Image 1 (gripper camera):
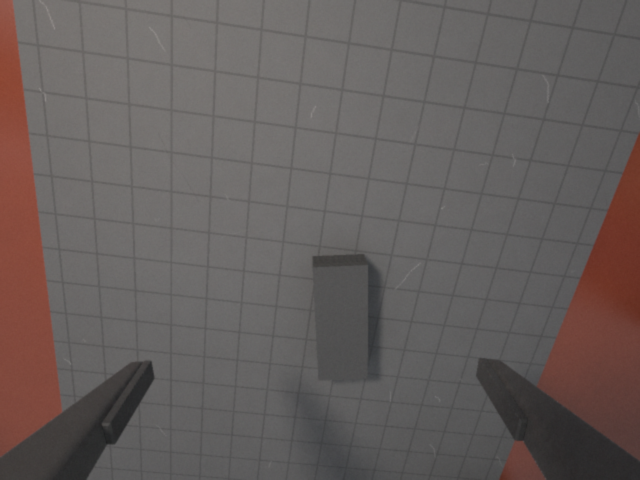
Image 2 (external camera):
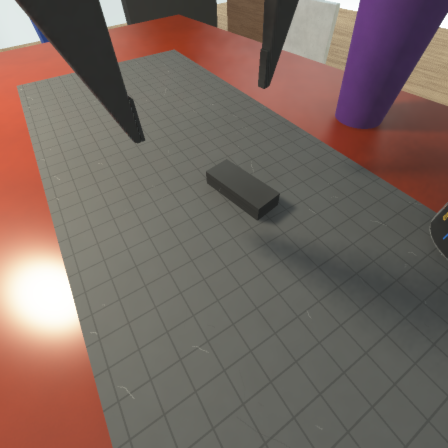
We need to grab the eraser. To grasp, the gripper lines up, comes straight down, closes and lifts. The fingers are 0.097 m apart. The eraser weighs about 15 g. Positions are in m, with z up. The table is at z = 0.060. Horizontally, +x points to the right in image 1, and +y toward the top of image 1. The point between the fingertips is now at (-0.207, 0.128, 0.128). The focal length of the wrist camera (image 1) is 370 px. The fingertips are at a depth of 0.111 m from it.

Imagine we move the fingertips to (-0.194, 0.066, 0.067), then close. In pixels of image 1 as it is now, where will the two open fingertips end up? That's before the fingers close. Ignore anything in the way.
(246, 390) and (435, 389)

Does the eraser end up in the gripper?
No

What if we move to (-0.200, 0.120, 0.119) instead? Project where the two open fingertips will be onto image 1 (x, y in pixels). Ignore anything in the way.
(189, 371) and (482, 369)

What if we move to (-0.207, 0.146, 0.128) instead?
(144, 317) and (485, 315)

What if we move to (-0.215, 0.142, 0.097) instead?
(160, 280) and (424, 279)

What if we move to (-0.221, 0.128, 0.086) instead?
(162, 300) and (400, 298)
